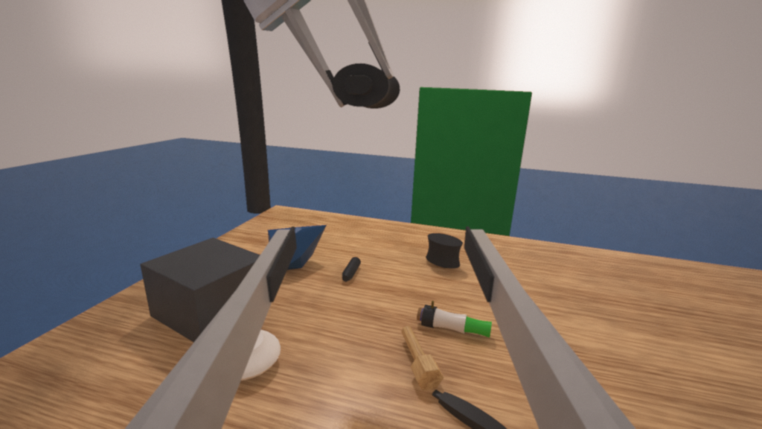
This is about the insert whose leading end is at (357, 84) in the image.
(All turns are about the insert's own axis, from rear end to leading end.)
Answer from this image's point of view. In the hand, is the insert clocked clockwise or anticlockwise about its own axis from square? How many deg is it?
Clockwise, 30°
